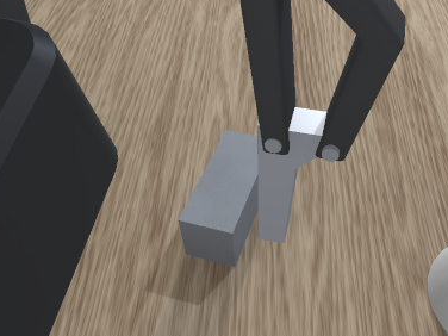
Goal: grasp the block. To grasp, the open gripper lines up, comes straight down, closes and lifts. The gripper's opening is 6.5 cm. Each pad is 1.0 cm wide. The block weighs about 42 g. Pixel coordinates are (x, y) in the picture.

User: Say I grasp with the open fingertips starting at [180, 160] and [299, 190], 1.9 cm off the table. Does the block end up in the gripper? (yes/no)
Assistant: yes
